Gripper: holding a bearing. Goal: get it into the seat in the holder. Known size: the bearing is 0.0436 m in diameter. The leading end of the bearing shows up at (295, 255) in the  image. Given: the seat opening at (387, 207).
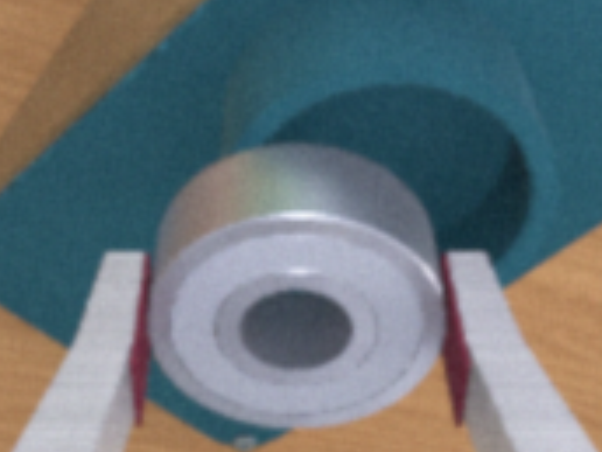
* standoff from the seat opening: 1.3 mm
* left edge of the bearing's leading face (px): (159, 265)
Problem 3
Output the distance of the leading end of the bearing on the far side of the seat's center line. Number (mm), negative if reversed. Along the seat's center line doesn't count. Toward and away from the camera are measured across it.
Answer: 7.2
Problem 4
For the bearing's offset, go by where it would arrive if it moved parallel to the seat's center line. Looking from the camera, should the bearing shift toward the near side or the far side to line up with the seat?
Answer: Near side
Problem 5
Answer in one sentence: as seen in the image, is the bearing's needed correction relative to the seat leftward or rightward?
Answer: Its needed correction is rightward.
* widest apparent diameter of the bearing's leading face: 276 px
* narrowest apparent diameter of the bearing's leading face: 206 px
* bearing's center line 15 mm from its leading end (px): (296, 325)
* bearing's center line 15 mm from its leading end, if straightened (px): (297, 325)
